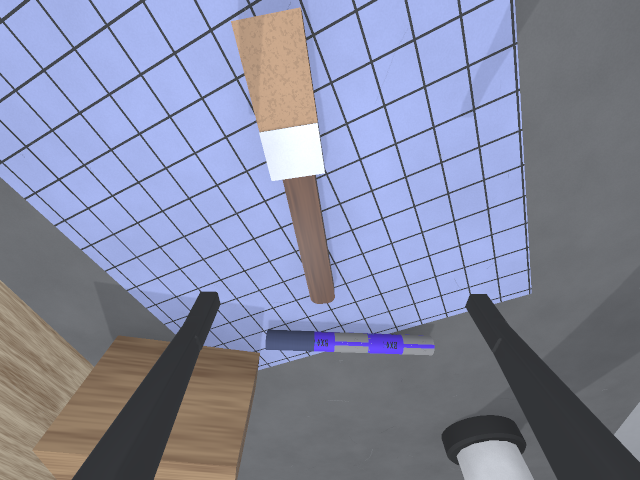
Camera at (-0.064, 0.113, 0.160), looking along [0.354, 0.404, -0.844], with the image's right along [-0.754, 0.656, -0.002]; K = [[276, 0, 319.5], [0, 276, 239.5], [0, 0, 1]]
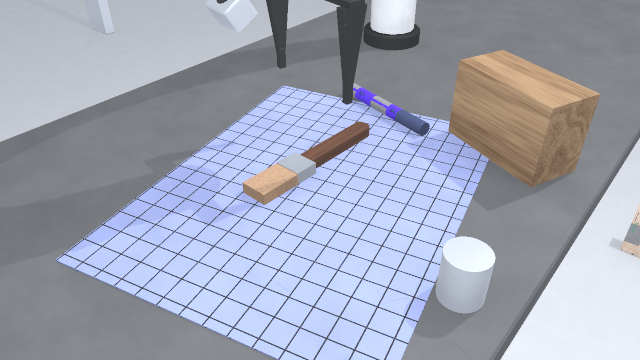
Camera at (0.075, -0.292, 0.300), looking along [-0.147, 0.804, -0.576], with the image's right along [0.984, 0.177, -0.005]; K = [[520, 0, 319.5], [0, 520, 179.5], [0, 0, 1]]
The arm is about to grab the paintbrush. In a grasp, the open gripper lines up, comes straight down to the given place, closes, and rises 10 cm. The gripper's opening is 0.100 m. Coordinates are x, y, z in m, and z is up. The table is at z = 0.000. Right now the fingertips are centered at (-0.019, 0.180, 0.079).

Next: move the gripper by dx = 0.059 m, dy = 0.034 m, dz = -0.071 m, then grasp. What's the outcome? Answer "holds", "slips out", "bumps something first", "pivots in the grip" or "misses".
holds
